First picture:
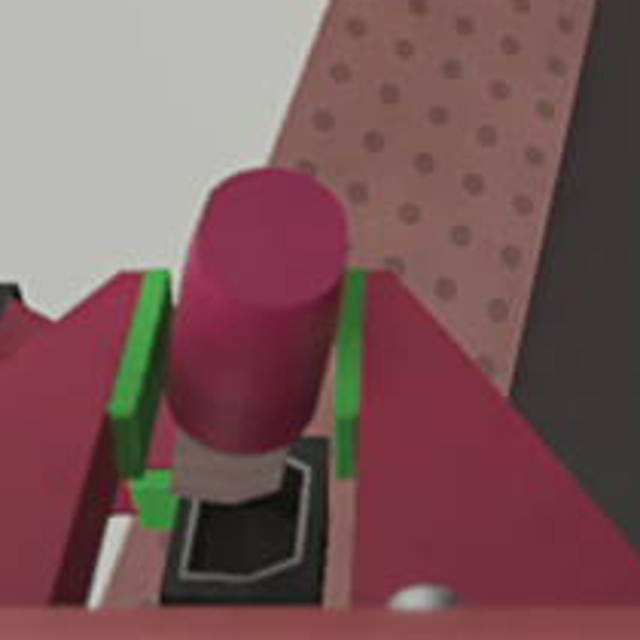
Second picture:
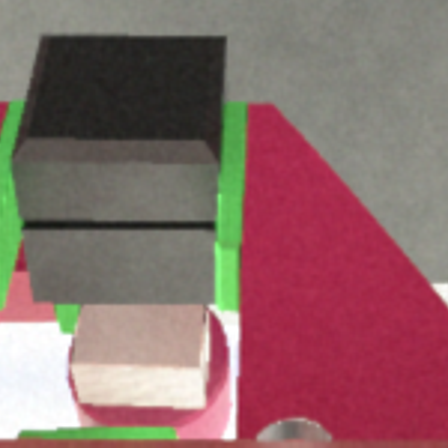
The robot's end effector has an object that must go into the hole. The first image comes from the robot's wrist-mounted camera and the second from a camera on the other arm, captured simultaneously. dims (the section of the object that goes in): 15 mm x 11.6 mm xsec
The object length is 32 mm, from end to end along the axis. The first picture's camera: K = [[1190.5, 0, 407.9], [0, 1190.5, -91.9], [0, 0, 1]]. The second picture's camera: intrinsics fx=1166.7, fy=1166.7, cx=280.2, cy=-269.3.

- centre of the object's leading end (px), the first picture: [230, 440]
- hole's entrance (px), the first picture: [249, 510]
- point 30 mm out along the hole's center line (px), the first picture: [241, 331]
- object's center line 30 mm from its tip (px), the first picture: [270, 249]
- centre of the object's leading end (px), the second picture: [142, 315]
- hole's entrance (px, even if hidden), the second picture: [136, 234]
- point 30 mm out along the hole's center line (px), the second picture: [150, 386]
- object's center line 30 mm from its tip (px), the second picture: [157, 414]
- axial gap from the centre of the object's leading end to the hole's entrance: 12.4 mm
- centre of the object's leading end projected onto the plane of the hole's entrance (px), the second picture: [136, 247]
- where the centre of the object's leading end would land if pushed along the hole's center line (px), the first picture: [234, 509]
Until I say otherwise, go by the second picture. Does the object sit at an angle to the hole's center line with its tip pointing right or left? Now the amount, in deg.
left, 2°
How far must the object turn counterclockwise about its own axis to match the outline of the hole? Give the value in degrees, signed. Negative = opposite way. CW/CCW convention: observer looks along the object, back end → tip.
-1
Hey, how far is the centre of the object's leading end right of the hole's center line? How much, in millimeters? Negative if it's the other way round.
-0.2
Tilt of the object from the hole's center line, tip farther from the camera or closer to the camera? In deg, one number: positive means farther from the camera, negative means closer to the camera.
-9
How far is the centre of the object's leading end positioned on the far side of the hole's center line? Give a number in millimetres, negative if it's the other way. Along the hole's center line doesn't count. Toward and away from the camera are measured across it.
-1.7
